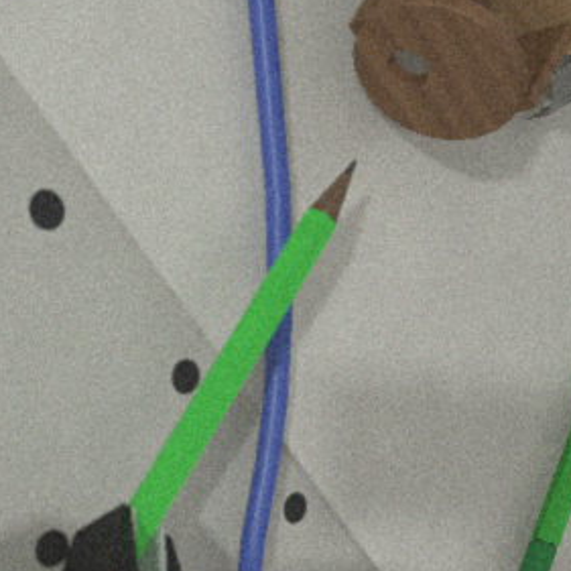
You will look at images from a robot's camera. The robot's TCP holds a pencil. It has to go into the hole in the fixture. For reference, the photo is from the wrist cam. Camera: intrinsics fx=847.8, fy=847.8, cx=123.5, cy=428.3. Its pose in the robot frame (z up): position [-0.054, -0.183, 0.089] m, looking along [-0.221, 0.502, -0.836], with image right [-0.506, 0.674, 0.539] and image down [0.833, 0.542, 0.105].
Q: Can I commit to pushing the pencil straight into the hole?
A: Not yet. Tilt the pencil's tail end 4.6° closer to the camera, pivoting on its leading end. Then slide it straight in.
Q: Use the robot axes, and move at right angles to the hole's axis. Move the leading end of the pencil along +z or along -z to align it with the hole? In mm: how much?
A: -z, 0.4 mm
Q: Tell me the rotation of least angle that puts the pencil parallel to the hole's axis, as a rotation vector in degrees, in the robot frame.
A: [0, -4, -2]
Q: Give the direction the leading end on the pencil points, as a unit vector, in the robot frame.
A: [-1.00, -0.04, 0.07]
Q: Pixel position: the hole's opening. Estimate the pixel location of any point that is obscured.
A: (407, 68)
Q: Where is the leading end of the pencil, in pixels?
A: (355, 161)
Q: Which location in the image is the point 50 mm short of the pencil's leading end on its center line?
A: (221, 384)
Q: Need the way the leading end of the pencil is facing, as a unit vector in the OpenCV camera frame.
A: [0.52, -0.84, 0.14]
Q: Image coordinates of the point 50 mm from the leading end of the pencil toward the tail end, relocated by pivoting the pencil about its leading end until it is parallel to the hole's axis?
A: (227, 380)
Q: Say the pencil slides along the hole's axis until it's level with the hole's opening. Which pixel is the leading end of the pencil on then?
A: (409, 68)
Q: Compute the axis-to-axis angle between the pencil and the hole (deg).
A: 4.6°
